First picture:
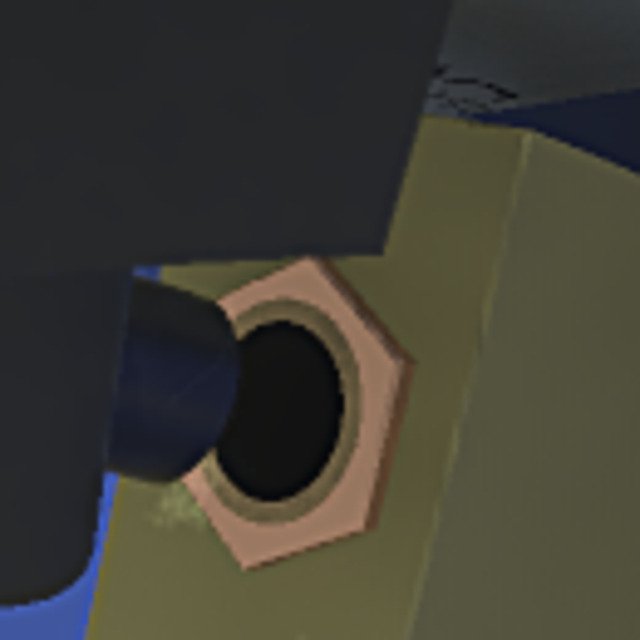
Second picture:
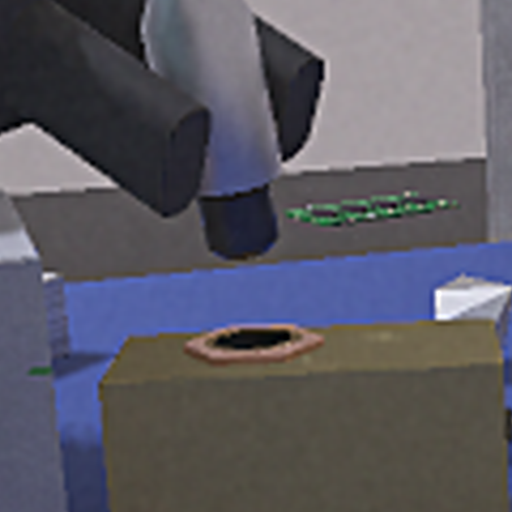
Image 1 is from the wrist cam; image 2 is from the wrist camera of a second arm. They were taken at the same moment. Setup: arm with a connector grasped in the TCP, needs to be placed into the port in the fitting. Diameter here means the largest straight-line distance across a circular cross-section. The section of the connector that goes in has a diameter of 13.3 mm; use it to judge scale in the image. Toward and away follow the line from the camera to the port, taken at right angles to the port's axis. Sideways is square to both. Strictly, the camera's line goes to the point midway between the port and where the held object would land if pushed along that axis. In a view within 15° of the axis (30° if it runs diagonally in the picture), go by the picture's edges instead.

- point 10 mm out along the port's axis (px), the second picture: [249, 285]
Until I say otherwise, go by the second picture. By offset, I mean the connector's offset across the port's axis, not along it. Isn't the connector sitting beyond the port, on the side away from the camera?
Yes
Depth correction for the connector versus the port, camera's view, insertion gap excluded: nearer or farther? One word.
nearer
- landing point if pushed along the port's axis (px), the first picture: [347, 421]
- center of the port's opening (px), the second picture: [253, 339]
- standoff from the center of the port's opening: 14.8 mm
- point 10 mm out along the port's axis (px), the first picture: [176, 395]
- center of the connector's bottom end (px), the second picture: [246, 250]
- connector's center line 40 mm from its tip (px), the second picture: [199, 34]
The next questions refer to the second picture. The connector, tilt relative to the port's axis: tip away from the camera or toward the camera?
away
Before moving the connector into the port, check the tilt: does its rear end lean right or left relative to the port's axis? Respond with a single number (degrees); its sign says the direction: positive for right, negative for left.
-7
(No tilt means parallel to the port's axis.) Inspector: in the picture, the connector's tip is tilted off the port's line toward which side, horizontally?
Right
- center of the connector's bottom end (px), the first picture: [198, 397]
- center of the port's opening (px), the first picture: [274, 411]
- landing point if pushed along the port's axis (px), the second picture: [252, 330]
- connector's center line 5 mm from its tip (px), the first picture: [138, 378]
